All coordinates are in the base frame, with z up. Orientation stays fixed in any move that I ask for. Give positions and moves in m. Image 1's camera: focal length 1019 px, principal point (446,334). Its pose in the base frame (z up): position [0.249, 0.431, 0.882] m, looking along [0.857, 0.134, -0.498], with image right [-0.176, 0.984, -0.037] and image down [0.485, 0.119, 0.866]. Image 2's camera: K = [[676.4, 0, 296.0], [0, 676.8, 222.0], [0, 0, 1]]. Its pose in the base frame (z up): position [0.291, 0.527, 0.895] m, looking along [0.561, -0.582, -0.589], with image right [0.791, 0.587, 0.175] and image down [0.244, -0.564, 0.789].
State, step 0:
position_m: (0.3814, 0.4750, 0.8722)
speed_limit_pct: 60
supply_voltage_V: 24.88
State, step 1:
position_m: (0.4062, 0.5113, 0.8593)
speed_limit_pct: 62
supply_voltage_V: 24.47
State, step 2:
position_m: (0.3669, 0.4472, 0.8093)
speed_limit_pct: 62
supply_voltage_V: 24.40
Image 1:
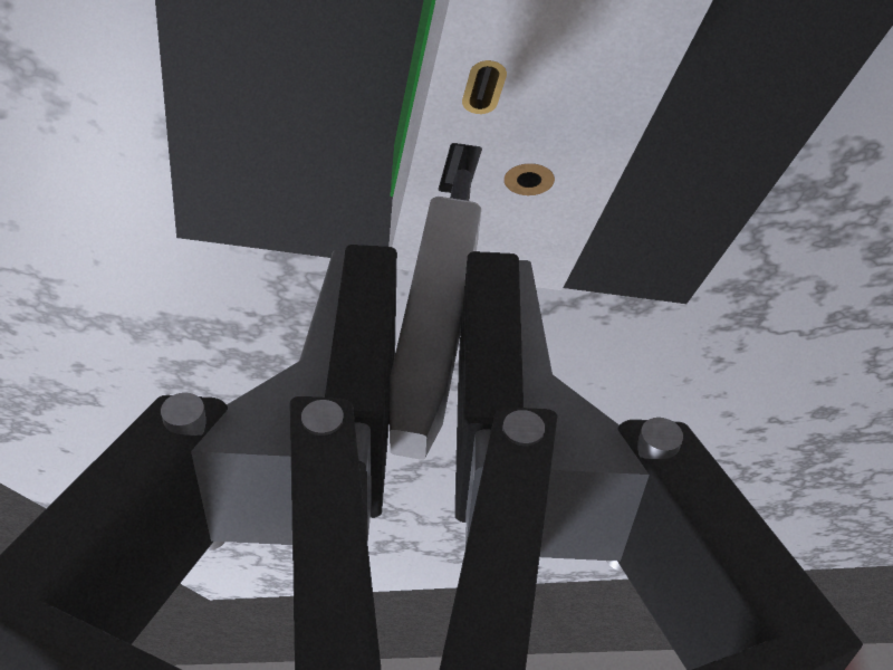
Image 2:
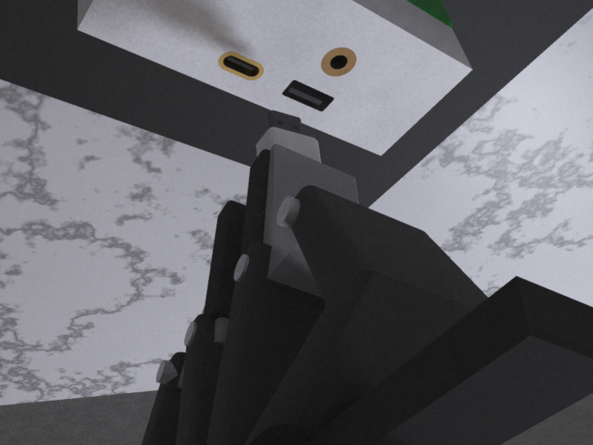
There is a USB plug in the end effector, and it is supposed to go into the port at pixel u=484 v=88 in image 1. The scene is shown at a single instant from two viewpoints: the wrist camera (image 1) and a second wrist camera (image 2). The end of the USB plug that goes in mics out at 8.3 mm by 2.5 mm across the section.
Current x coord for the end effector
0.3669

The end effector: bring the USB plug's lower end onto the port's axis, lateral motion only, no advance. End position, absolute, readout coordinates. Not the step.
(0.3566, 0.4481, 0.8093)

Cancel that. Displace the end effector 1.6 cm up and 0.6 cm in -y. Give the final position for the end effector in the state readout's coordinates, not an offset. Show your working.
Now at (0.3669, 0.4472, 0.8093)
Move by (0.0000, -0.0060, 0.0160)
x: 0.3669 + 0.0000 = 0.3669
y: 0.4472 - 0.0060 = 0.4412
z: 0.8093 + 0.0160 = 0.8253
So: (0.3669, 0.4412, 0.8253)
